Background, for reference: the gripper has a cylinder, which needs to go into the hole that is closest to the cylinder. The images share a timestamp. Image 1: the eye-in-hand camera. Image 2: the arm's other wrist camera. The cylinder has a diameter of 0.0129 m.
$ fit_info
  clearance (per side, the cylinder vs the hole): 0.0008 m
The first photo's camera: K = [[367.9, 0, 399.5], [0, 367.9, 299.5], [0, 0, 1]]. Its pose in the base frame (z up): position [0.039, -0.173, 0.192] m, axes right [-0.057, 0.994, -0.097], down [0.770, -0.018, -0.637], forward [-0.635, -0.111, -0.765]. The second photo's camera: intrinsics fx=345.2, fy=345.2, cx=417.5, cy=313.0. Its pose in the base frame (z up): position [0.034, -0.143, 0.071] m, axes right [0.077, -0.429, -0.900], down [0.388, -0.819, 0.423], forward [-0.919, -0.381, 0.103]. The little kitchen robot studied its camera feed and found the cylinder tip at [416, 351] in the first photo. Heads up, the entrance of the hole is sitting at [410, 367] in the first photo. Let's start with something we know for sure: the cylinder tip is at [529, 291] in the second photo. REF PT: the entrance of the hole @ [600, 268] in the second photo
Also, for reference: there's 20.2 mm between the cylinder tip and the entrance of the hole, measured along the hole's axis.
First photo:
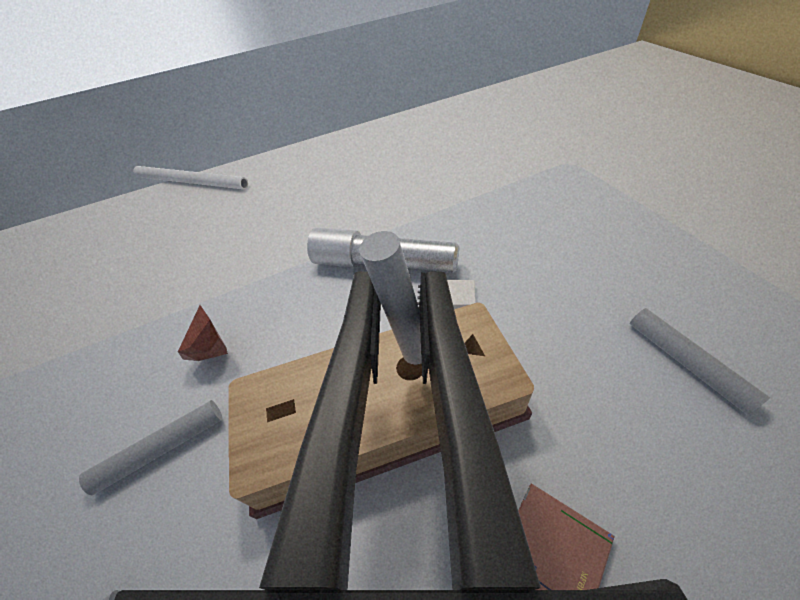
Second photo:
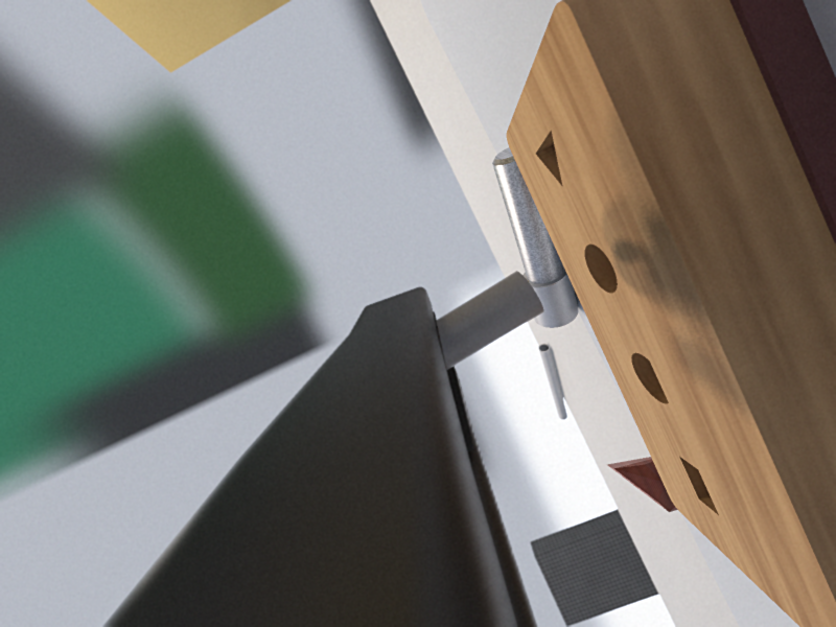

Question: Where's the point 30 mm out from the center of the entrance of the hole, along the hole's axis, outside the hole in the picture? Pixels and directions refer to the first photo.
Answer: [405, 332]

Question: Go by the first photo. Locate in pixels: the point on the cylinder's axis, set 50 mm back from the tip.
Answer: [391, 279]

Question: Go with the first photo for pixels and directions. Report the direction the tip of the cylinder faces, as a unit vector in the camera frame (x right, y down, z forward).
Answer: [0.21, 0.60, 0.77]

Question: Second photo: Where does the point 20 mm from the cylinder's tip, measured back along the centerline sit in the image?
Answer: [463, 331]

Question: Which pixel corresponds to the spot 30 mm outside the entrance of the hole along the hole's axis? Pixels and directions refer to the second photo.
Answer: [496, 316]

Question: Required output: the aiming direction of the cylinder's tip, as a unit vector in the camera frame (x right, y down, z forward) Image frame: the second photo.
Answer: [0.84, -0.53, -0.11]

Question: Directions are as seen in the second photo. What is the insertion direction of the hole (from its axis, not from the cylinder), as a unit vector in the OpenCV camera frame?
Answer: [0.90, -0.42, -0.10]

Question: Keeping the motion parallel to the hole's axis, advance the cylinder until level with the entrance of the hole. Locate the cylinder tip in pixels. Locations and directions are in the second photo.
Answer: [603, 257]

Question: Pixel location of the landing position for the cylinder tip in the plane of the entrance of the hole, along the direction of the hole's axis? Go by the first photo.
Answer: [419, 373]

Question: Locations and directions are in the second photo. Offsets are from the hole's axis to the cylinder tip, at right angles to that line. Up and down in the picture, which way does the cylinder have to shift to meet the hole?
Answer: Down

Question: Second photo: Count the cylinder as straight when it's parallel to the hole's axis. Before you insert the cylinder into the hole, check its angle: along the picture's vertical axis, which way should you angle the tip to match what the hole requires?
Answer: Down

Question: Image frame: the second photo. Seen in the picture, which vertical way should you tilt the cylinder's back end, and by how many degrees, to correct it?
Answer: Up, 7°

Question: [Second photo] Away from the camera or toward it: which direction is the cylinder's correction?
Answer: Away from the camera.

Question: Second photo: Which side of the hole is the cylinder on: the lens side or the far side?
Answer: the lens side

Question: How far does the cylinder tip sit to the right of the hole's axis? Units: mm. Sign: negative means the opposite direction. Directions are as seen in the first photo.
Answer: 3.7

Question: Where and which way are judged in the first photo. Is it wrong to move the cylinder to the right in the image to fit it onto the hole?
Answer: Yes
